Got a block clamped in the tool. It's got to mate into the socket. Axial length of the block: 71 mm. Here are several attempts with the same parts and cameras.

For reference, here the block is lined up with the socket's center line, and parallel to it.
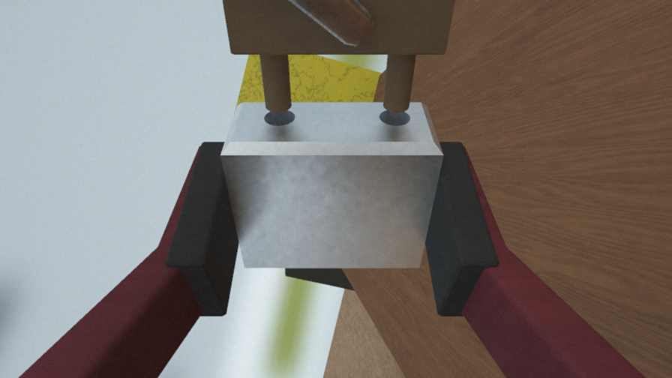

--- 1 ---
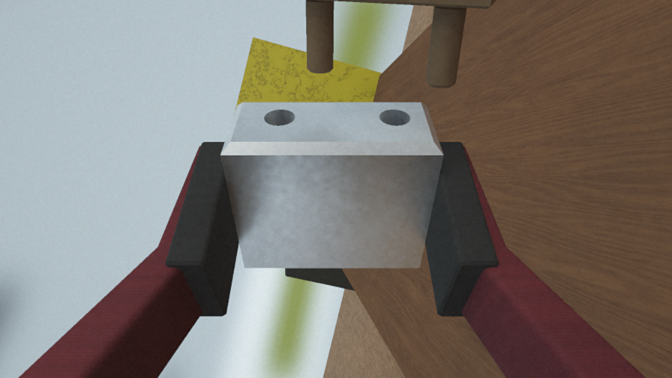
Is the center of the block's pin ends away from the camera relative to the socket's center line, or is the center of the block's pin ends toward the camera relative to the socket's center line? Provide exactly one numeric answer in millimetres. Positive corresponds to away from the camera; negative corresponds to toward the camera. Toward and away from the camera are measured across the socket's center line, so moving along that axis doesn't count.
-1.0
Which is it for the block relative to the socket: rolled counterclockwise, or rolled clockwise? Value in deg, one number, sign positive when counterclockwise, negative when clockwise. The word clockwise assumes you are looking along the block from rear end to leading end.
-24
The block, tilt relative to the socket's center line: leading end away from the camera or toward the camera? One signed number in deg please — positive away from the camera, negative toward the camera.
-12
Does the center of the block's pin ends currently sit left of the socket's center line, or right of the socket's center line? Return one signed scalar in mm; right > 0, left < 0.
7.7

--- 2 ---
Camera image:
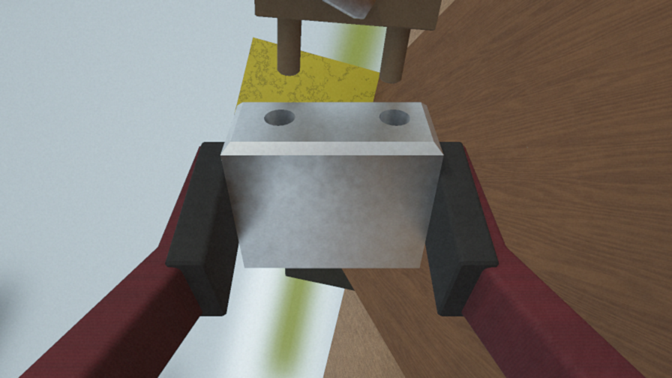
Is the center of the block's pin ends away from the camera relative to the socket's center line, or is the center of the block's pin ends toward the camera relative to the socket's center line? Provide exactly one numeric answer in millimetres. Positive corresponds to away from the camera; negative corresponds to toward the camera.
16.6
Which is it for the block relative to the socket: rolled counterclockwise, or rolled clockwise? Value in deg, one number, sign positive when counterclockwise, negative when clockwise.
0
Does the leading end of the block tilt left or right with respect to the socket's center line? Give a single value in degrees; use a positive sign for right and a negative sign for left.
-4
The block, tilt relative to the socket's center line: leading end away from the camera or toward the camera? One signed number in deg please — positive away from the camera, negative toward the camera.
-3
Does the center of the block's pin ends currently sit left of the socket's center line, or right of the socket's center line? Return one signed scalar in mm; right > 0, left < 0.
0.4

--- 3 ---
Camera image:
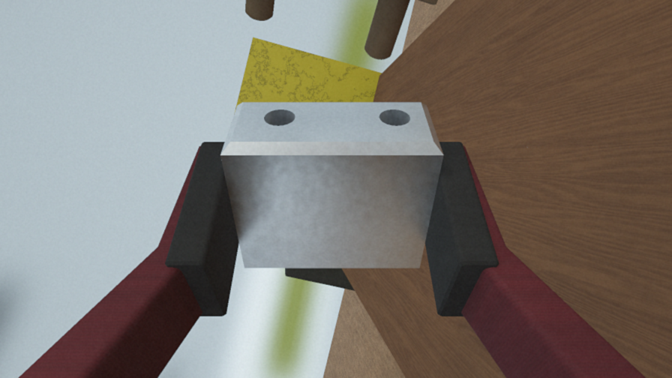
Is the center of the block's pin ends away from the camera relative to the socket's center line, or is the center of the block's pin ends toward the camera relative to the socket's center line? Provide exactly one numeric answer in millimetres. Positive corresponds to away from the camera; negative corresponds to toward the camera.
4.8
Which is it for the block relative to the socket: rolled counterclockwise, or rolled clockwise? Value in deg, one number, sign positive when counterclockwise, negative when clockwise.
-13
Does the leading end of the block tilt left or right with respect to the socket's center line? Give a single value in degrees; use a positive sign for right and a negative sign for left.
-12
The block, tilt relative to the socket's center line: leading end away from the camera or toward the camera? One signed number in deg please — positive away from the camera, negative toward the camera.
7
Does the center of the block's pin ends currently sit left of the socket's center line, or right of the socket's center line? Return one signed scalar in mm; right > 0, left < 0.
-3.8

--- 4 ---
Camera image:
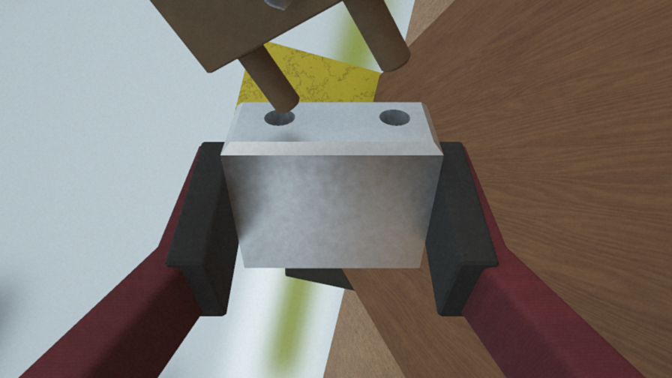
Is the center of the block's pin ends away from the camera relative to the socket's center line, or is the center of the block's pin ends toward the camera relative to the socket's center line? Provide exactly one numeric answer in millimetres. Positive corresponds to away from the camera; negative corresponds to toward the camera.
-7.6
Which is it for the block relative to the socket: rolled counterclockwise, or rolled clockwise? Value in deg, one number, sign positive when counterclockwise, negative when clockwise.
-22
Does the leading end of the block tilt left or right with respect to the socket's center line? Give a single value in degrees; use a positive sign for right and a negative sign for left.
32
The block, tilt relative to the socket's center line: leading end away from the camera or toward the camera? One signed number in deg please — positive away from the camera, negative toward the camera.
-6
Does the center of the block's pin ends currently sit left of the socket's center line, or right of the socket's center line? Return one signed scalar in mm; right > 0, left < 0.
0.2

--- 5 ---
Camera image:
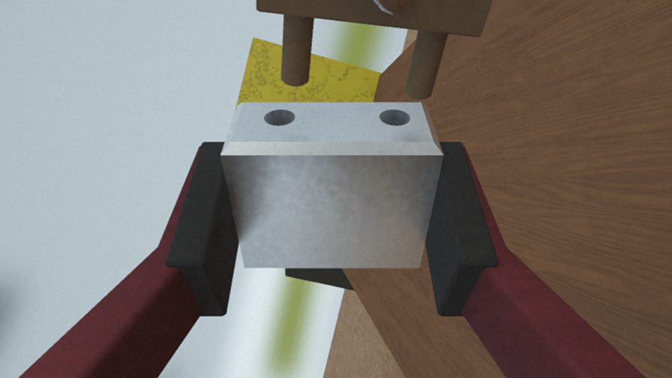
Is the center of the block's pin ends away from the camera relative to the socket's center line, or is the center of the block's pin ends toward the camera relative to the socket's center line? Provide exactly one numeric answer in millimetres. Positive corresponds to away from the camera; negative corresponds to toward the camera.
-1.5
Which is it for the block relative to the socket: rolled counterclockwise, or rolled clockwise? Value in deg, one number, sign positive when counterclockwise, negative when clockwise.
0
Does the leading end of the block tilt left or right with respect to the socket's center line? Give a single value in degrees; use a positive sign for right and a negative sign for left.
-6
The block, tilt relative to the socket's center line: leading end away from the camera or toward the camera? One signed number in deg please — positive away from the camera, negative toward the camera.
-4
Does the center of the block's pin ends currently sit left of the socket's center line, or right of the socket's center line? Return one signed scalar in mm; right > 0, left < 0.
3.8

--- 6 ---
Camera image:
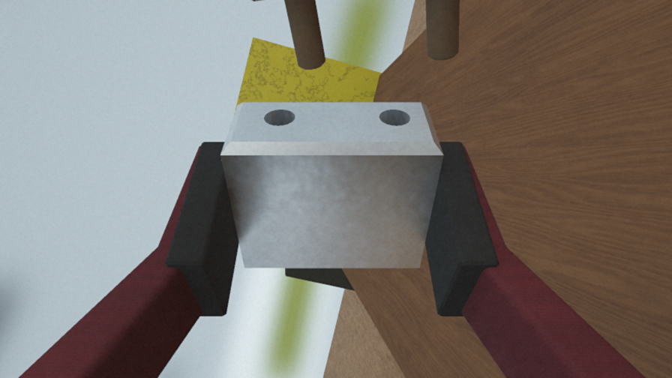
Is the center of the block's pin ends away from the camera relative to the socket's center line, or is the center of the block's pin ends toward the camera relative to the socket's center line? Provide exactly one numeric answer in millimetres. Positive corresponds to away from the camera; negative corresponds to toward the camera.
-2.3
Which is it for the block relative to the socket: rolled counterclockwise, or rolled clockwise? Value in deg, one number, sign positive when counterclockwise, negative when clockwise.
-12
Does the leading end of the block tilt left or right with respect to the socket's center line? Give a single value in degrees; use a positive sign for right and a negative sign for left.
9
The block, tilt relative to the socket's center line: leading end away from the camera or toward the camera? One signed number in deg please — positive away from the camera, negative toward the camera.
-4
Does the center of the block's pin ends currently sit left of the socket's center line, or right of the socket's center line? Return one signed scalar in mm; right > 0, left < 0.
7.0

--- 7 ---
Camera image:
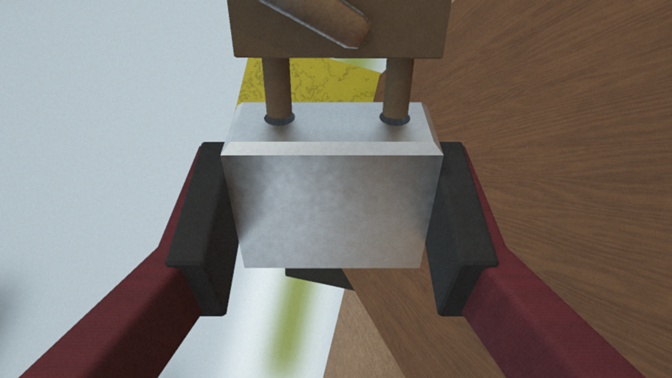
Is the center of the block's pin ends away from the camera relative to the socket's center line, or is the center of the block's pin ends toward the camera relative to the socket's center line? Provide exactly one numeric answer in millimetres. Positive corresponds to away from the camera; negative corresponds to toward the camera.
0.1
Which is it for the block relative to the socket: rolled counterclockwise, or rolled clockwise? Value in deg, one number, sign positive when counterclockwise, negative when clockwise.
0
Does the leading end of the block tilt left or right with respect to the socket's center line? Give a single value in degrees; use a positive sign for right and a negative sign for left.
0
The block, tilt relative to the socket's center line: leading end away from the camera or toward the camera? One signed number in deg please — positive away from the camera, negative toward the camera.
-6
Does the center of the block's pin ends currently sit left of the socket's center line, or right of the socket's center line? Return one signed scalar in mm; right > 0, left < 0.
0.0
